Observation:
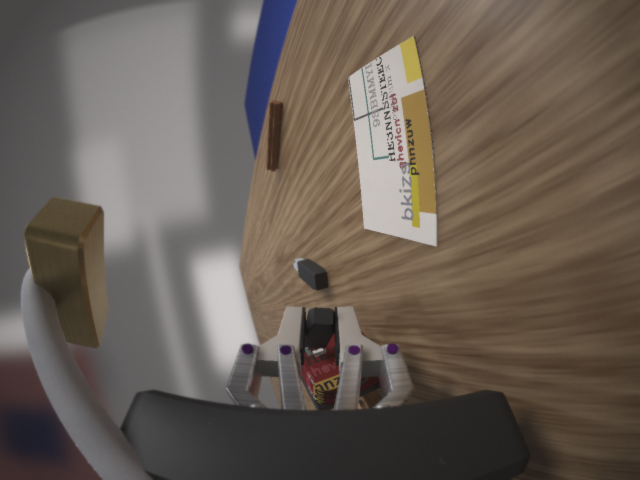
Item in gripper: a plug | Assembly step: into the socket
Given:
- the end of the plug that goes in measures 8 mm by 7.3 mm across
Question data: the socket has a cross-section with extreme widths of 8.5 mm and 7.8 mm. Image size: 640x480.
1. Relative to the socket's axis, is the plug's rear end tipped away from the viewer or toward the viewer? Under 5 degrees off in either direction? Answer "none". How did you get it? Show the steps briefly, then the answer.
If it were straight, the plug would be seen about 41° from end-on
It's seen about 18° from end-on
Its rear end leans 41 - 18 = 23° toward the viewer, so its tip points away from the viewer
Answer: Toward
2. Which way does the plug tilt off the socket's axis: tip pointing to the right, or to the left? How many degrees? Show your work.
Tip at (312, 344)
30 mm back along its center line: (319, 326)
If it were straight, that would be at (311, 305)
The difference has a component of 7.4 px to the right
At about 2.04 px/mm, that's 7.4 / 2.04 = 3.6 mm
Its rear end leans asin(3.6 / 30) = 7° that way, so its tip points to the left
Answer: Left, 7 degrees
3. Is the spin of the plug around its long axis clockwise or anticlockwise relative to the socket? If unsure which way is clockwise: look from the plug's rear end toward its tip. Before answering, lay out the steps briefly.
Across its tip, its midline runs from (305, 343) to (319, 344)
Matched to the socket, that would run from (306, 346) to (318, 342)
So it's rolled about 24° clockwise
Answer: Clockwise
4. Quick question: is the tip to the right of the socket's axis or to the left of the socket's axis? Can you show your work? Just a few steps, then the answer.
Tip at (312, 344), socket at (317, 349)
Gap along the axis ≈ 6.5 mm
Pushed straight in, it lands at (312, 351)
Its miss has a component of 5.2 px to the left
Scale that way ≈ 1.69 px/mm
Offset = 5.2 / 1.69 = 3.1 mm
Answer: Left
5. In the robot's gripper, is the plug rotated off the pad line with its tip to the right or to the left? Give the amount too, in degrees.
Left, 8 degrees
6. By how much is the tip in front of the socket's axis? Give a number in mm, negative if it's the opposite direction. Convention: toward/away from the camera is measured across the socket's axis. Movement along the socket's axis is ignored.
1.1
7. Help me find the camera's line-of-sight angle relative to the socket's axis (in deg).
39 degrees
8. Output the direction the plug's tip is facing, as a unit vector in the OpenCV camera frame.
[-0.13, 0.63, 0.77]
